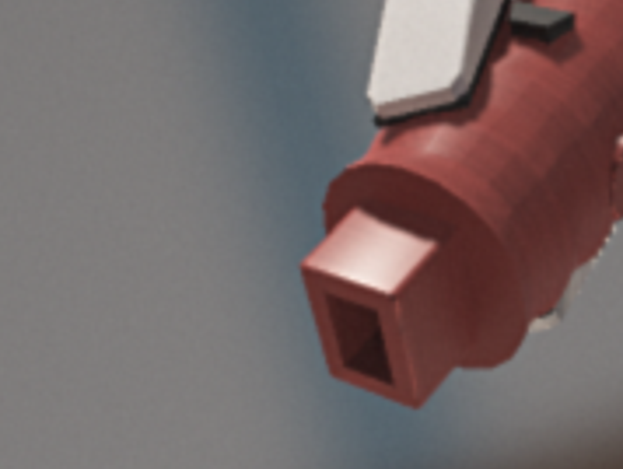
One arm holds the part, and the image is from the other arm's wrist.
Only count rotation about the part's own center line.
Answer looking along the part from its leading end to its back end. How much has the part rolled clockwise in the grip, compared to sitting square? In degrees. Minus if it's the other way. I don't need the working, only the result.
+14
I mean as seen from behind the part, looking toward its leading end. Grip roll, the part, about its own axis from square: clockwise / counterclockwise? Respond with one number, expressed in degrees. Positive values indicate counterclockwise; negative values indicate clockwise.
+14
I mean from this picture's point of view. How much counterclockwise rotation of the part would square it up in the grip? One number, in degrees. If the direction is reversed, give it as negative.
+14
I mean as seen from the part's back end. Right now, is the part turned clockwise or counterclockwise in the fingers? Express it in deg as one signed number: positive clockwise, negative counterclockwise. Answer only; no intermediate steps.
-14
